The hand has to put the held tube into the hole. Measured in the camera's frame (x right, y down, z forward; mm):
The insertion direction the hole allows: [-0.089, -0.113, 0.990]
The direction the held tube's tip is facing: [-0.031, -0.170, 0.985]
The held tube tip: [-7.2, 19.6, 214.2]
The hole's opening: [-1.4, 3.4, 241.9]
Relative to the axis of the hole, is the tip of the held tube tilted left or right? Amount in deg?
Right, 3 degrees

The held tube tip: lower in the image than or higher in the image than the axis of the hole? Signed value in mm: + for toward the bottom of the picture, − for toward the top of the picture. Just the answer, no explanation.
13

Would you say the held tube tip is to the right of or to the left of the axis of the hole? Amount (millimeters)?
Left, 8 mm

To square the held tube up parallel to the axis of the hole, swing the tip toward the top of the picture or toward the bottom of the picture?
Down
